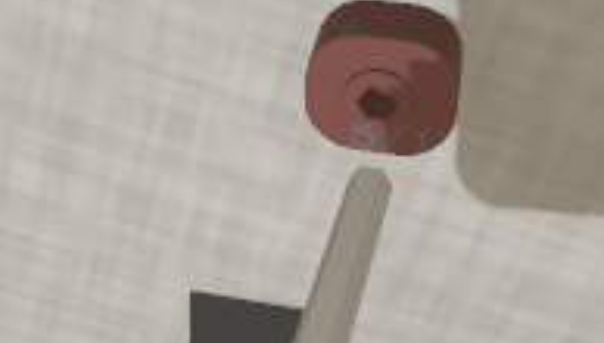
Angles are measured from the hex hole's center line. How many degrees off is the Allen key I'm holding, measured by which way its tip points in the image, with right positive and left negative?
4°

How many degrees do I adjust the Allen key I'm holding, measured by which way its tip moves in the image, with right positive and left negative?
-4°

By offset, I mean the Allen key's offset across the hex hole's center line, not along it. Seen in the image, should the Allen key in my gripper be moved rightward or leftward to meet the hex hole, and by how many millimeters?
Leftward, 1.7 mm

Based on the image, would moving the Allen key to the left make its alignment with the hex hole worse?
No

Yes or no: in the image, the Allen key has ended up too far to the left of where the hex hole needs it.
No

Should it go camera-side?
No.

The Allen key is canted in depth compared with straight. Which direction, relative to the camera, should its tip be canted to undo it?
Toward the camera
